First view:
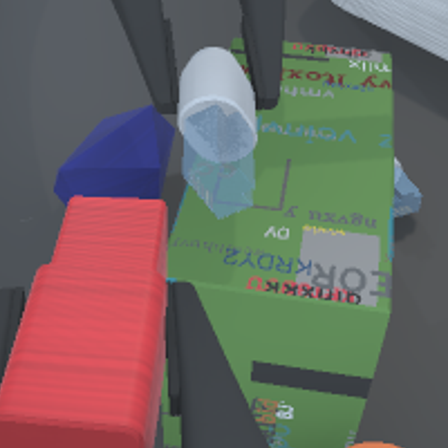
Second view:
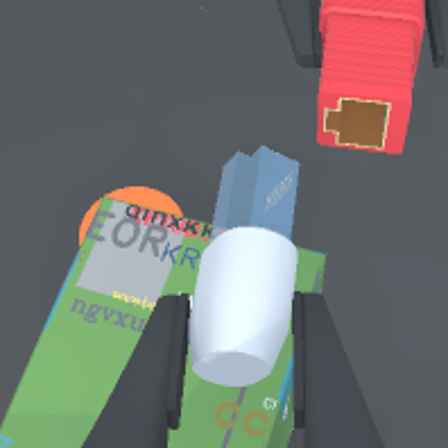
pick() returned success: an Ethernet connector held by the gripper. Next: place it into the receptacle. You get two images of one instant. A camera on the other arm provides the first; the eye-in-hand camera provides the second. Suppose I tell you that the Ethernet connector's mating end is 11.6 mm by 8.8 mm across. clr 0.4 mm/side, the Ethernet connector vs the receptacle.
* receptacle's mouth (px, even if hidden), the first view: x=119, y=237
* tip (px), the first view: x=218, y=191
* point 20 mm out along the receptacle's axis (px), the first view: x=134, y=162
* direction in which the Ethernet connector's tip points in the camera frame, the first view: [-0.15, 0.73, -0.67]
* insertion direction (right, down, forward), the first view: [-0.20, 0.64, -0.74]
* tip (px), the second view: x=262, y=172
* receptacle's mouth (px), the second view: x=362, y=124
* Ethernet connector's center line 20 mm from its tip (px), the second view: x=244, y=283
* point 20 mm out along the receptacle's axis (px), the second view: x=350, y=234
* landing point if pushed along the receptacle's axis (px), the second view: x=272, y=112
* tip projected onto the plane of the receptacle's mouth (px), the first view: x=215, y=238

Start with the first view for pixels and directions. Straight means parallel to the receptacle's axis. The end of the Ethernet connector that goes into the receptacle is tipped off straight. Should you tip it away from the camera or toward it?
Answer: toward

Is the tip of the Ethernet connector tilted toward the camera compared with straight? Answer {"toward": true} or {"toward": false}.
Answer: {"toward": false}

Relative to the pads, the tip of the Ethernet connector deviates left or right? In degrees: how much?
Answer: 7 degrees left

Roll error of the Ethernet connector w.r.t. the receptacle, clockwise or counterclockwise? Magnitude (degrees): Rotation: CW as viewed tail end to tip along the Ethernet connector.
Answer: 31 degrees clockwise

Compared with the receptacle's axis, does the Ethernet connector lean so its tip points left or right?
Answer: right

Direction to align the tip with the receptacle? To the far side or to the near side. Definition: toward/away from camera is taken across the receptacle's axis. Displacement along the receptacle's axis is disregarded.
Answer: far side

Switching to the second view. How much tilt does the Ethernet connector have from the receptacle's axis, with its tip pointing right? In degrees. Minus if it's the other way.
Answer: -2
